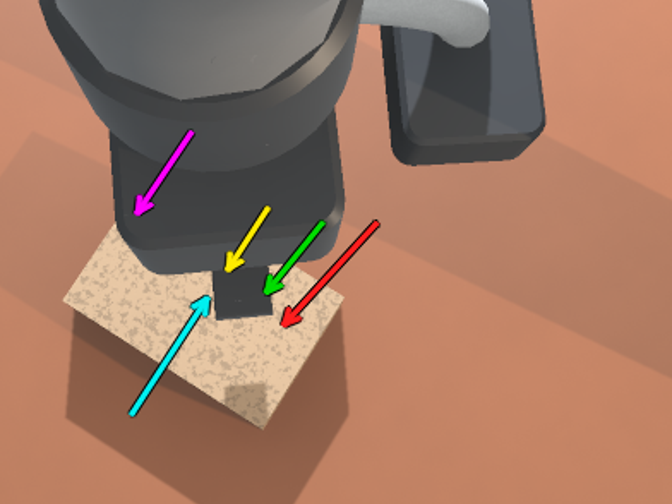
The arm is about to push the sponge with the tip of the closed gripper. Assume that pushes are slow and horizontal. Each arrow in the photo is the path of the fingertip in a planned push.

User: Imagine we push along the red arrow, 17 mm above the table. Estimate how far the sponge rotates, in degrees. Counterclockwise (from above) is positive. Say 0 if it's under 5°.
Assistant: -23
